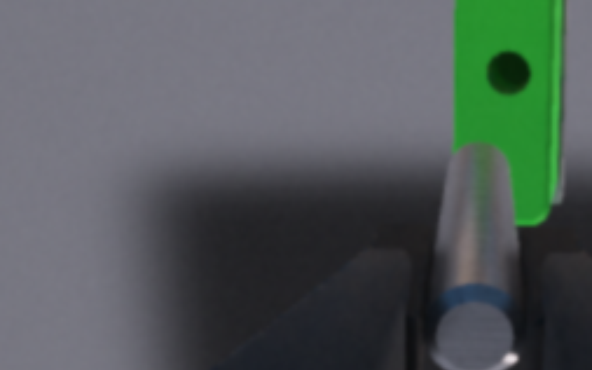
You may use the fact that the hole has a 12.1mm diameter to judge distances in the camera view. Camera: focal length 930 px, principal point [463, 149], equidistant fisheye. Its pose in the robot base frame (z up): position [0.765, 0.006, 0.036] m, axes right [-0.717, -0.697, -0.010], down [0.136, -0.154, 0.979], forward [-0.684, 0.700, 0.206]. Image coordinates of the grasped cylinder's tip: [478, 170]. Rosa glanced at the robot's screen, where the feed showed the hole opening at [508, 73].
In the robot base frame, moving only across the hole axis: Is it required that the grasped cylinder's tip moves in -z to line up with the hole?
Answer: Yes
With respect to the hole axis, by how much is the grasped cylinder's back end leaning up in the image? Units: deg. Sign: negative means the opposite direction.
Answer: -1.0
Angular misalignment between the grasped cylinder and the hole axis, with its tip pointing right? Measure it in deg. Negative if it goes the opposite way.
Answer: -8.0
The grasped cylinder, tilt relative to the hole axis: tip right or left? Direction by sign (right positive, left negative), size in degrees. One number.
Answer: -8.0
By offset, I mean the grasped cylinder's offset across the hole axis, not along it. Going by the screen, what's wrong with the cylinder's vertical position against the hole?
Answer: It's low
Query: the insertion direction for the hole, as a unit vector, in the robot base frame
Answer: [-0.80, 0.60, 0.00]
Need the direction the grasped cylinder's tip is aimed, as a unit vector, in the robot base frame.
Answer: [-0.71, 0.70, -0.02]
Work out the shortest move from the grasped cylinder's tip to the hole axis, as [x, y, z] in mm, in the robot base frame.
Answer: [2.3, 3.1, -8.0]
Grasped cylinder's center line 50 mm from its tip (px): [476, 261]
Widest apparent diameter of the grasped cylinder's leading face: 45 px
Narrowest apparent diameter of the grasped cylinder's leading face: 43 px
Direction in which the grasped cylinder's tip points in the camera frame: [0.02, -0.22, 0.98]
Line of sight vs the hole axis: 9.5°
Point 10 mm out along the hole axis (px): [504, 77]
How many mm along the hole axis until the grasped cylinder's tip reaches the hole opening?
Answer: Can't tell exactly from nearly end-on: roughly 69 to 95 mm. A side view would help.
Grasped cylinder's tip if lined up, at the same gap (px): [458, 126]
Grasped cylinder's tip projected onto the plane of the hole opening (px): [522, 103]
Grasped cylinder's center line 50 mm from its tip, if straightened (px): [424, 253]
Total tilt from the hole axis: 8.1°
